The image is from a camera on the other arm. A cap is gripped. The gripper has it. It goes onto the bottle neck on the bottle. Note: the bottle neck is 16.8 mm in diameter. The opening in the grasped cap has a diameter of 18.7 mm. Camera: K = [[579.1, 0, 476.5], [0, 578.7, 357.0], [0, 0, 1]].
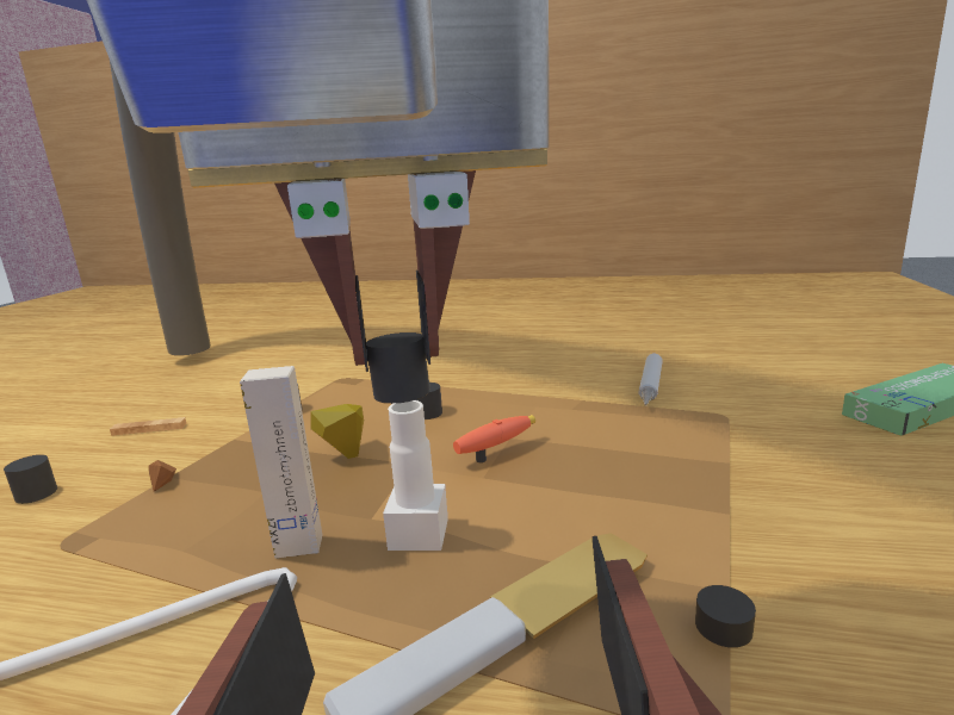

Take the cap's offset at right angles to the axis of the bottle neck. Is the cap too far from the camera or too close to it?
Too close to the camera, by 46 mm.
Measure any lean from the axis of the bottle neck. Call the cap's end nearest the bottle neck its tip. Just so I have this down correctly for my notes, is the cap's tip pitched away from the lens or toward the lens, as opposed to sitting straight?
Toward
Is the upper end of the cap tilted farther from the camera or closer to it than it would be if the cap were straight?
farther
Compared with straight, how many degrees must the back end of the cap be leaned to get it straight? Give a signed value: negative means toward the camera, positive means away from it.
-2.5°
